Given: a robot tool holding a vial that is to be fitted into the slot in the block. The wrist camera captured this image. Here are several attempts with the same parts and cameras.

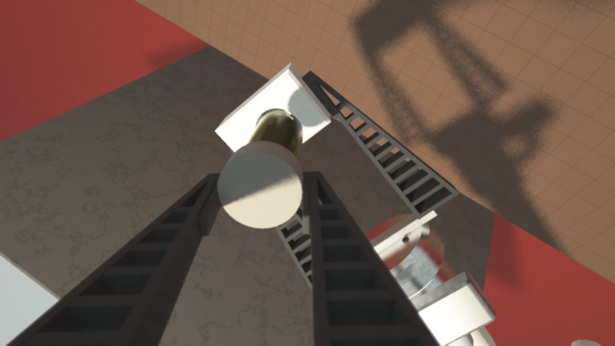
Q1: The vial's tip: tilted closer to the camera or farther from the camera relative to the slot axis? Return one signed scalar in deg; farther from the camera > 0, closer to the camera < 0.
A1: 0
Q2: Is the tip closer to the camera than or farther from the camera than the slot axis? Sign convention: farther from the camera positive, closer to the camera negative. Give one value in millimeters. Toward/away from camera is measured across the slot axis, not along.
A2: -7
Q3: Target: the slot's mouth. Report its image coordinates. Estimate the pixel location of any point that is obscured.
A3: (277, 129)

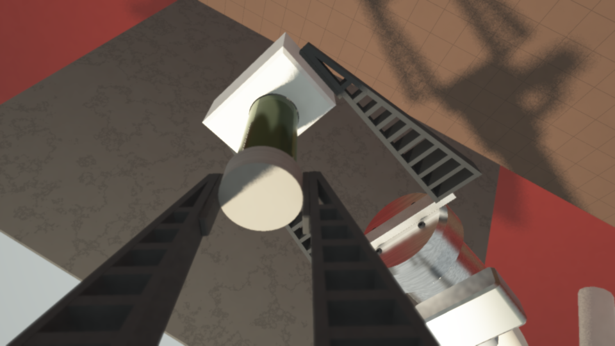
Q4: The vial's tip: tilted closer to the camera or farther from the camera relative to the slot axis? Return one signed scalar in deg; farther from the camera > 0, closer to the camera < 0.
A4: 0
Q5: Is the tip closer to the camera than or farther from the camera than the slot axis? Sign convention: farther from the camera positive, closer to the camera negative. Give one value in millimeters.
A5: 0
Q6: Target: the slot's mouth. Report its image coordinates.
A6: (273, 117)
